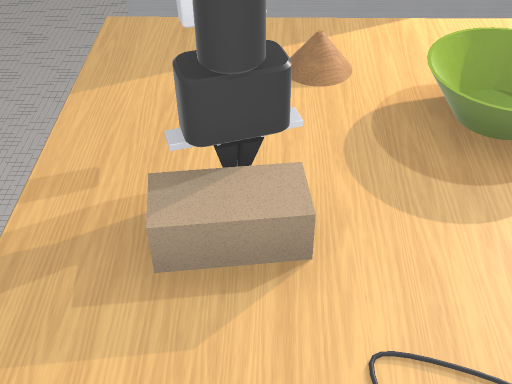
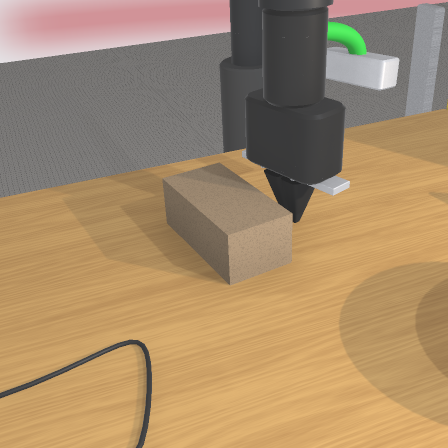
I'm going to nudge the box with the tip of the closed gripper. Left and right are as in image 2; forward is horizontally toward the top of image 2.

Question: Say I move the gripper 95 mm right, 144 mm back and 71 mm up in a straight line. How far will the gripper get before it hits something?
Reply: All the way
